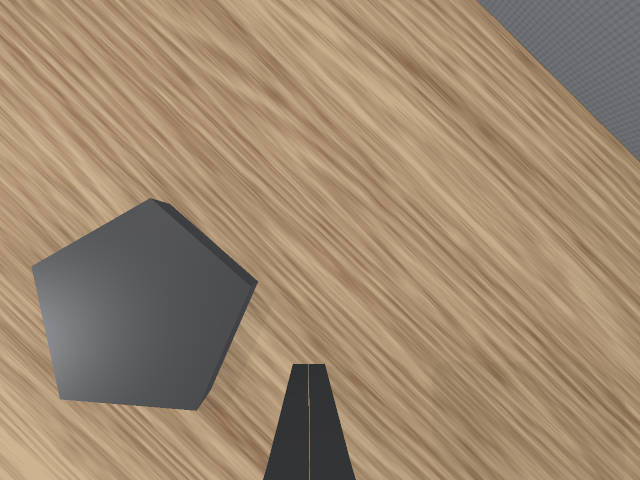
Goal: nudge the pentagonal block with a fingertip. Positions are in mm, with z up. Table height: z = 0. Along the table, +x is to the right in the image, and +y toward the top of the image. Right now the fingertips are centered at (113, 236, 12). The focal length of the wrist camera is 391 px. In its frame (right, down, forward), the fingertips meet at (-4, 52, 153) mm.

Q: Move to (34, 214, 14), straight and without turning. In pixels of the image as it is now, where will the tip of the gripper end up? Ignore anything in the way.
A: (102, 433)

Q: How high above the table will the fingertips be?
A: 14 mm

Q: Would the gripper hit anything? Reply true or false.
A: true
